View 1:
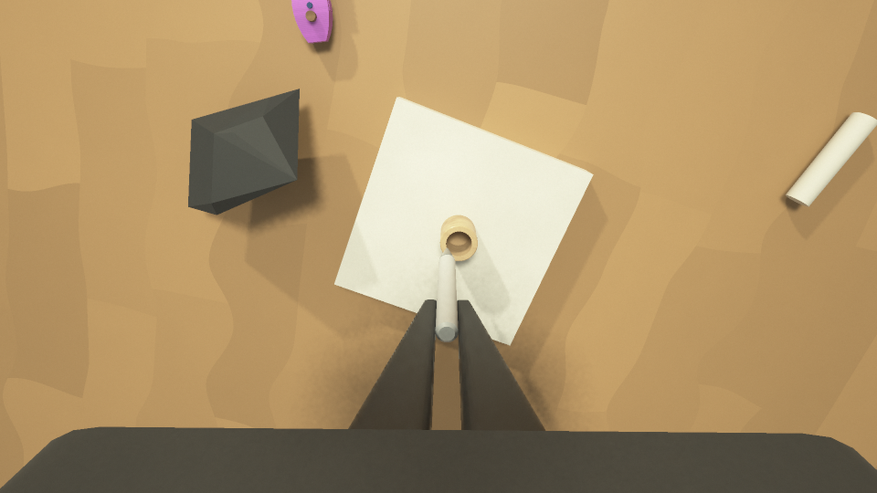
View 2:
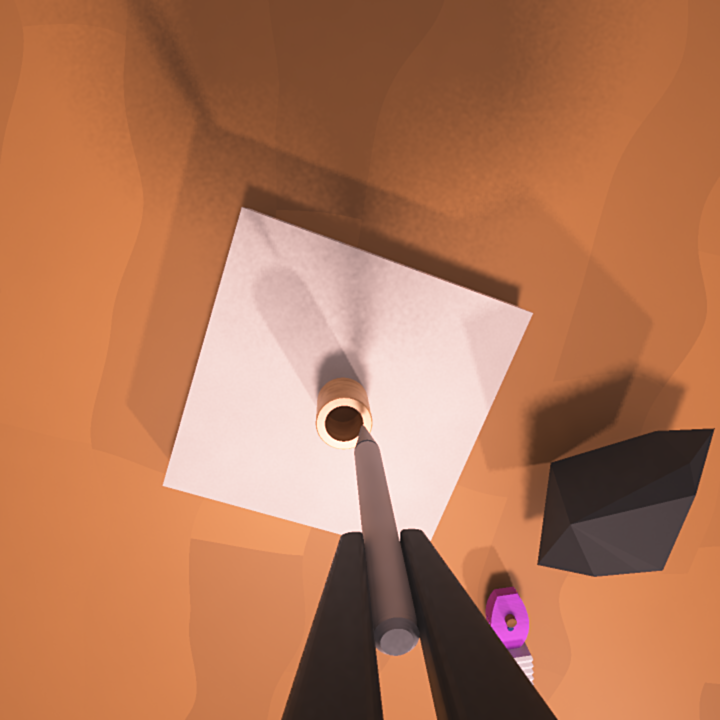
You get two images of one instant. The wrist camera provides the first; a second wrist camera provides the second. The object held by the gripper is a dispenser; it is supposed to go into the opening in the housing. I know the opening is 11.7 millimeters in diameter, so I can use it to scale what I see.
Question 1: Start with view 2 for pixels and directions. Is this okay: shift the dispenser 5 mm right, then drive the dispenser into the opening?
Not yet. That move goes the wrong way. Shift the dispenser 5 mm left. Then slide it straight in.
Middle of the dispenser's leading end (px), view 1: (447, 249)
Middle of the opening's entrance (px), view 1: (458, 243)
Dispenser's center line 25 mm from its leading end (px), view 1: (446, 270)
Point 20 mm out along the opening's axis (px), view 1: (460, 259)
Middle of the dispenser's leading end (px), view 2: (363, 427)
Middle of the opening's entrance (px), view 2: (344, 423)
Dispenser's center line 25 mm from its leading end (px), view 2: (369, 469)
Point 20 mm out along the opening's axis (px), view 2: (346, 454)
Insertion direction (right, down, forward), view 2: [-0.06, -0.27, 0.96]
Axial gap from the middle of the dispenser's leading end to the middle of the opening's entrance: 5 mm
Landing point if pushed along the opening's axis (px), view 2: (362, 420)
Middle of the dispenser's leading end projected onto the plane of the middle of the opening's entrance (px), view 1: (447, 245)
